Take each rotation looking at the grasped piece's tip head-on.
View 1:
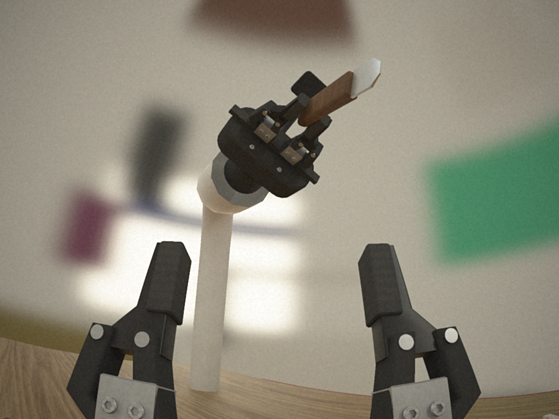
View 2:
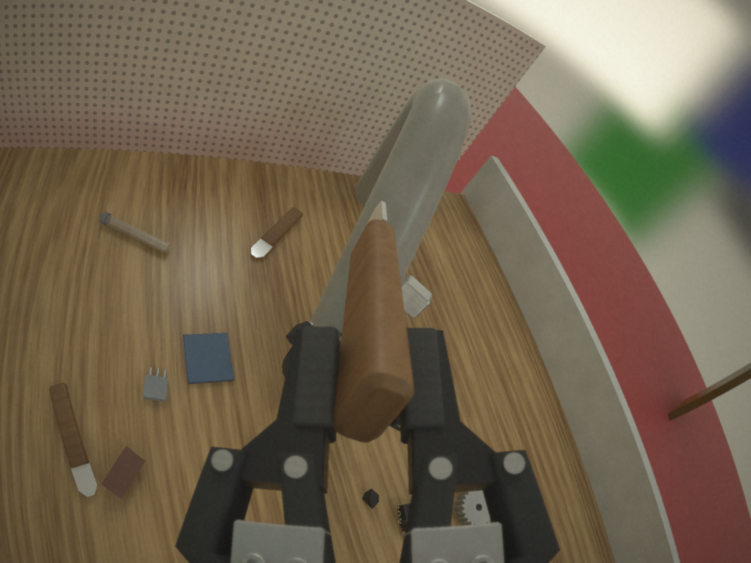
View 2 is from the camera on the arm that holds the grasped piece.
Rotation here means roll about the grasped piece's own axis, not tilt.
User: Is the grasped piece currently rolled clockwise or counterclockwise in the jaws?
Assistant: Counterclockwise
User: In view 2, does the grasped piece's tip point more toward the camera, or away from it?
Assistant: Away
